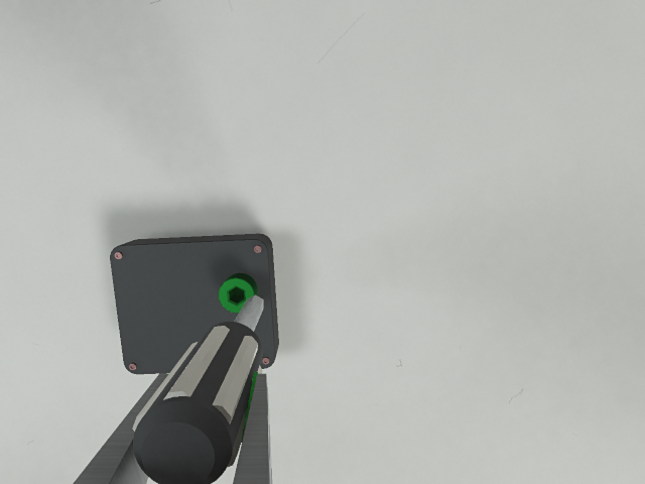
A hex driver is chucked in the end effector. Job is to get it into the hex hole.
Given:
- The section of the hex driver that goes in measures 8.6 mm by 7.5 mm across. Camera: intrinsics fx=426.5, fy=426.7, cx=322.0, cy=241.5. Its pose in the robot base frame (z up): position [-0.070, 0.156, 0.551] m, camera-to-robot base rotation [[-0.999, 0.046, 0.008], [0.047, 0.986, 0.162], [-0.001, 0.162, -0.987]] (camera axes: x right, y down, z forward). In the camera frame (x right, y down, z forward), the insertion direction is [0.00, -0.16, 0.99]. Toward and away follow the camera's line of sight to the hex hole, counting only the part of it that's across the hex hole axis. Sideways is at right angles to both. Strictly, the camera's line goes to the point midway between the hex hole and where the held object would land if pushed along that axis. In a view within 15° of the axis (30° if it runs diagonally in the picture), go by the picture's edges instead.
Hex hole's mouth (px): [236, 295]
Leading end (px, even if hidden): [255, 303]
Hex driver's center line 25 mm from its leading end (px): [245, 322]
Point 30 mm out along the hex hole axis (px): [222, 315]
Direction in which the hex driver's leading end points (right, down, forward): [0.00, -0.16, 0.99]
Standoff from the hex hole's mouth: 26.6 mm
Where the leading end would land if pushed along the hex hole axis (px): [263, 287]

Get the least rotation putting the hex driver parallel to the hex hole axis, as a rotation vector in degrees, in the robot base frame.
[0, 0, 0]

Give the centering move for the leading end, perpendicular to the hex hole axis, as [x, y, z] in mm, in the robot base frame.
[14.3, 3.5, 0.0]

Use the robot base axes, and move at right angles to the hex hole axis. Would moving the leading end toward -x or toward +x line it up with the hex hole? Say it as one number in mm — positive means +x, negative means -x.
14.3

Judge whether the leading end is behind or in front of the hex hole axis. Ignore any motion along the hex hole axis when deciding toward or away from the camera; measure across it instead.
In front

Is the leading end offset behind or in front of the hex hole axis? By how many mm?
In front, 11.0 mm
